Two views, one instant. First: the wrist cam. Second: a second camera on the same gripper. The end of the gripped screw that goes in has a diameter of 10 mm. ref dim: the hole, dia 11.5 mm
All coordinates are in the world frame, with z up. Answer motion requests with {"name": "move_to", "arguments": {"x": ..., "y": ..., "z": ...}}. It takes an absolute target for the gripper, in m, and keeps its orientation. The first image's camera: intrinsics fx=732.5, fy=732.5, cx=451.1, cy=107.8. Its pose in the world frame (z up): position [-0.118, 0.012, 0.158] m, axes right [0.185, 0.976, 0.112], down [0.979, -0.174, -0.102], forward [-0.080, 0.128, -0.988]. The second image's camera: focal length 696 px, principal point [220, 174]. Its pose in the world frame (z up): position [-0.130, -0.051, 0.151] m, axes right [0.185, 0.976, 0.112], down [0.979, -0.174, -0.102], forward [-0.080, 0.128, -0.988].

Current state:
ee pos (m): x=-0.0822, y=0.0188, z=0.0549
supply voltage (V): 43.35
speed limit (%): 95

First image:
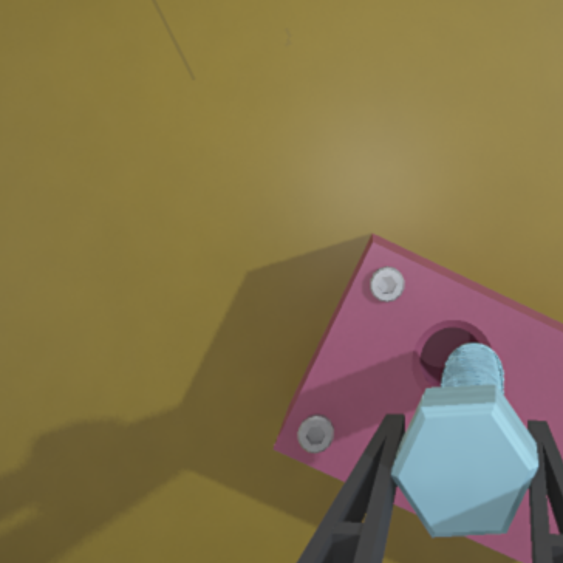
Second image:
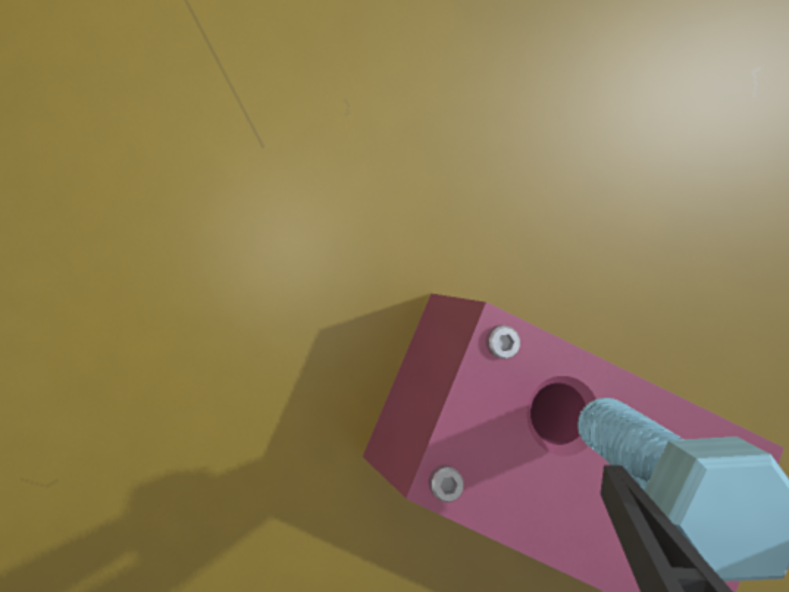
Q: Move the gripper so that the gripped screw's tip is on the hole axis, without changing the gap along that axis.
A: {"name": "move_to", "arguments": {"x": -0.0824, "y": 0.0161, "z": 0.0549}}
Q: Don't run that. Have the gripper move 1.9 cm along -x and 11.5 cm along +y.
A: {"name": "move_to", "arguments": {"x": -0.1012, "y": 0.1338, "z": 0.0549}}
